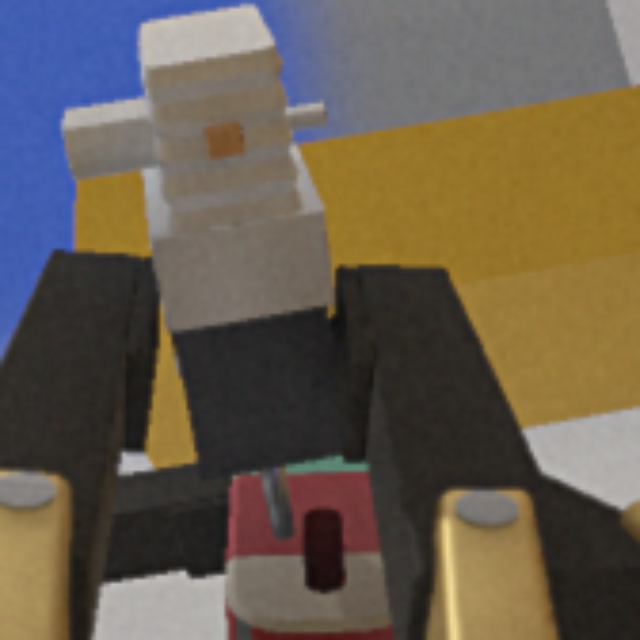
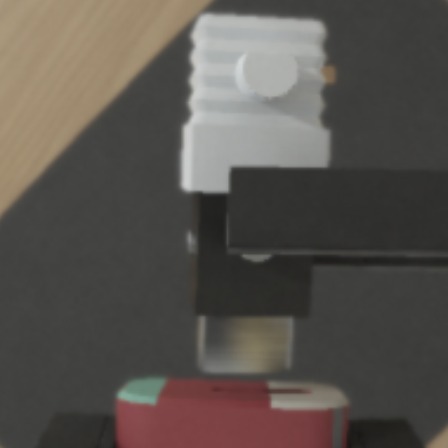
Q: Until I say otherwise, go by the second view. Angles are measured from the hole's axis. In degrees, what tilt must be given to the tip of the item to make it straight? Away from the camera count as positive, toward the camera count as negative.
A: -6°
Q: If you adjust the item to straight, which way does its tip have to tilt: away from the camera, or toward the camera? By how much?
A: Toward the camera, 6 degrees
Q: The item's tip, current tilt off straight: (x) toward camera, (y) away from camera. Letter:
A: y
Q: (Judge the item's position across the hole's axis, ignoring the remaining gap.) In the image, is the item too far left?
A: Yes
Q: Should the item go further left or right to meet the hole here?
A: right
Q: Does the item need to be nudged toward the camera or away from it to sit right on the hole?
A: Away from it
